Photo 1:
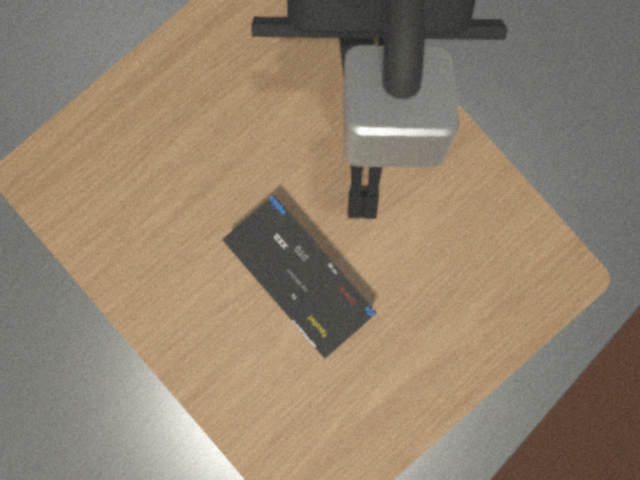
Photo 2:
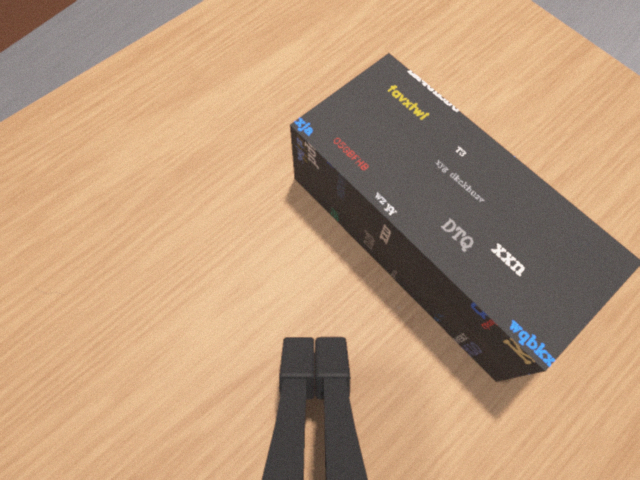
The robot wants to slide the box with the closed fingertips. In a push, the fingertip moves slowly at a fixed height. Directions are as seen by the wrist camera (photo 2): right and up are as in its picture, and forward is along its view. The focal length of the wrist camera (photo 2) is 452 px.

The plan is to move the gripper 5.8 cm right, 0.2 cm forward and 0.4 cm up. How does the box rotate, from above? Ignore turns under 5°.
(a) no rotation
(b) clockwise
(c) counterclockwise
c
